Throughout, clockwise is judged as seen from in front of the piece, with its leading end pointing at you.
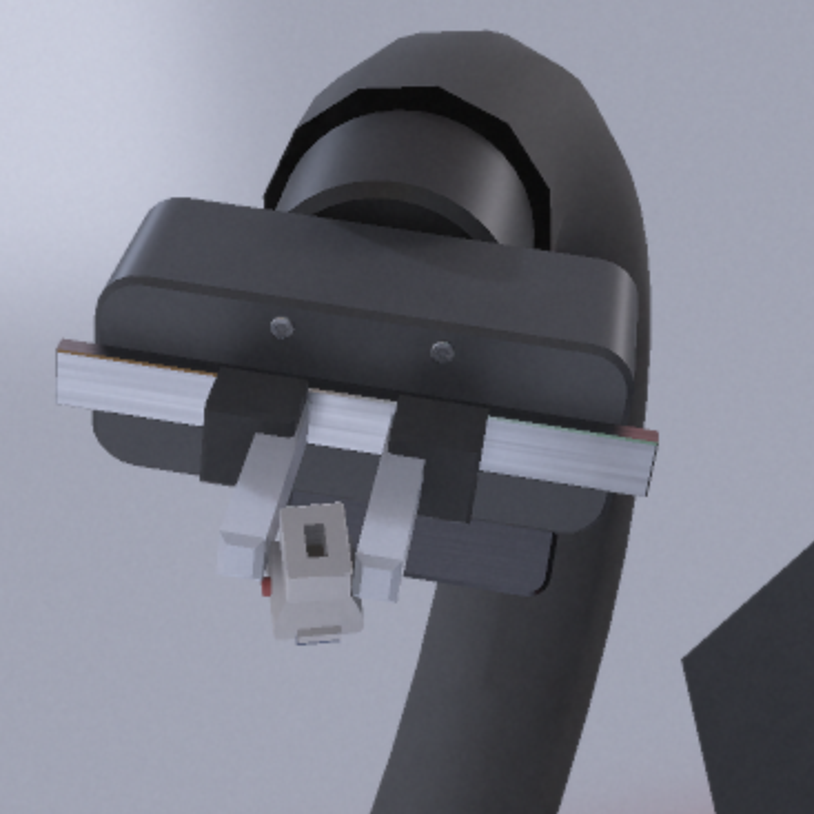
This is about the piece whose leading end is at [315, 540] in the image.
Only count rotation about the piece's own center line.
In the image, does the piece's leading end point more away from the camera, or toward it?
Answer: Toward
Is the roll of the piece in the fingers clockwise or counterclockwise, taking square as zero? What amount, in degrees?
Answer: 17 degrees counterclockwise
